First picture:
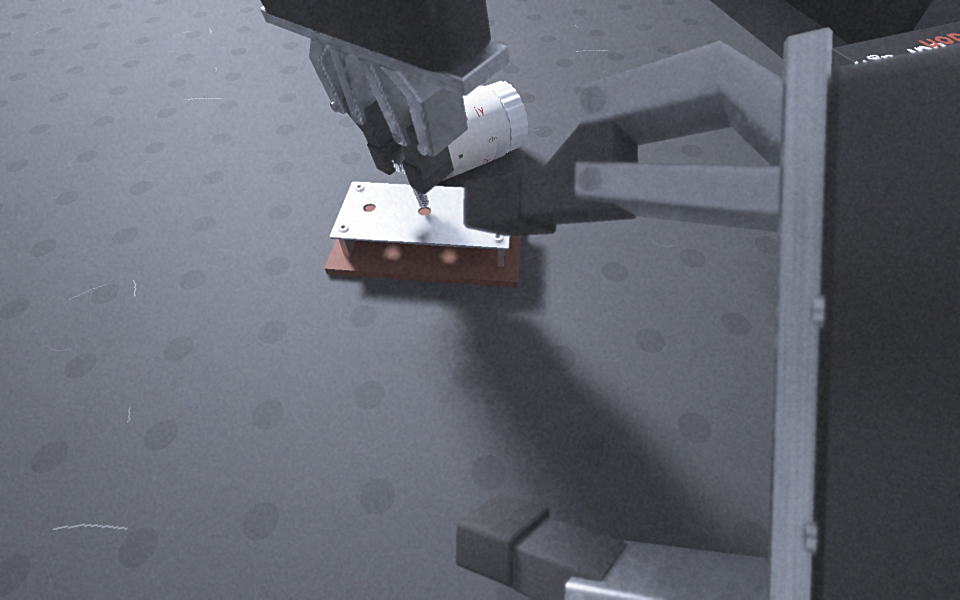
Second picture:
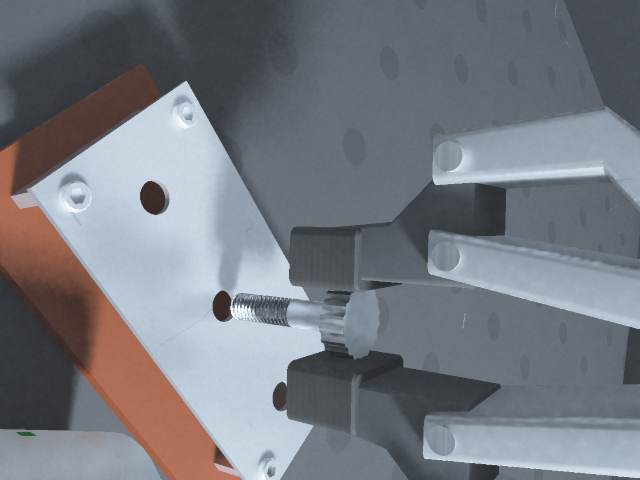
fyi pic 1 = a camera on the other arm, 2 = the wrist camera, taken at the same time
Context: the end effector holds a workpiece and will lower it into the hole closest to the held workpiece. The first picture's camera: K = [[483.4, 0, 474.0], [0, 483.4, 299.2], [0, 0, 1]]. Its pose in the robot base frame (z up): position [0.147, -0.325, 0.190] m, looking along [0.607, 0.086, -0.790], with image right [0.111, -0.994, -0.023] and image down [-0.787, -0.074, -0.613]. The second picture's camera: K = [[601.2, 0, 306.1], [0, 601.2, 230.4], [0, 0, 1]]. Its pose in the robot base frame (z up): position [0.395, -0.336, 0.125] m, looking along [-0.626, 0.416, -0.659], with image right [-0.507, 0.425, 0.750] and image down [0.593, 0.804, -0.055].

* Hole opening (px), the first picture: x=424, y=211
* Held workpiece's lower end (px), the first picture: x=423, y=203
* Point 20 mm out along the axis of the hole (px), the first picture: x=420, y=179
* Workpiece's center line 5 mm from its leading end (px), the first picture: x=421, y=196
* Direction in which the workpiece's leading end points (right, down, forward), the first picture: [0.17, 0.57, 0.80]
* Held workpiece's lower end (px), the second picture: x=238, y=306
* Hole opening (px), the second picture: x=224, y=305
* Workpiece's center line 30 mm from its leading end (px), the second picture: x=360, y=321
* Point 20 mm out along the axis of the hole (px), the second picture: x=290, y=308
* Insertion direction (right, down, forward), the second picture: [-0.75, 0.06, 0.66]
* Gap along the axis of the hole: 4.8 mm
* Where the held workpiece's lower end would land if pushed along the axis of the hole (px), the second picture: x=224, y=305
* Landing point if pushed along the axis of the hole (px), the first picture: x=424, y=211

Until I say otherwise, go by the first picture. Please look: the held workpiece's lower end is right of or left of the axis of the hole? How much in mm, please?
Right, 0.1 mm

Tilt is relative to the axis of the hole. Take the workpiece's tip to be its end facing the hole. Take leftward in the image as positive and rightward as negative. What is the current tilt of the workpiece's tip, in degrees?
-9°

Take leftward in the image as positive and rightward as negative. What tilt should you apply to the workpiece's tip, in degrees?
9°

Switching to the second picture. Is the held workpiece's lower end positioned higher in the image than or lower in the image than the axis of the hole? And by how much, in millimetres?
Higher, 0.1 mm
